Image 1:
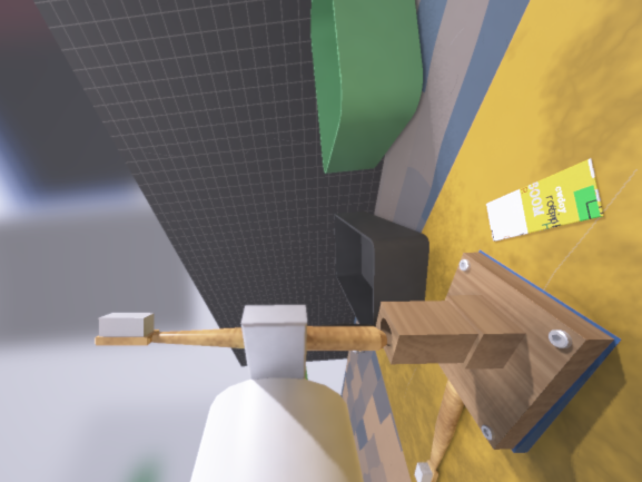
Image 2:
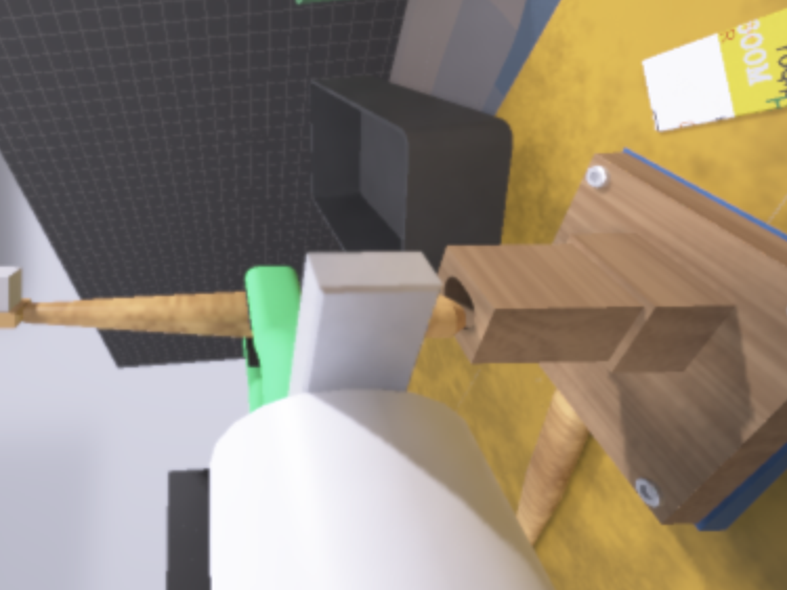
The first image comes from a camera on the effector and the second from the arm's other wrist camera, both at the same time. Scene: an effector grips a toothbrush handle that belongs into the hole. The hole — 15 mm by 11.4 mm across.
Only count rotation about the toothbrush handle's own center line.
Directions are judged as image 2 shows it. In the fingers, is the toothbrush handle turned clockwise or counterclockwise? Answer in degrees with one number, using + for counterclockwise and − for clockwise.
27
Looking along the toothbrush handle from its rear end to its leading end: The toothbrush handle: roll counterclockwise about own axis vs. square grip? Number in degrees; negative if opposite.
27
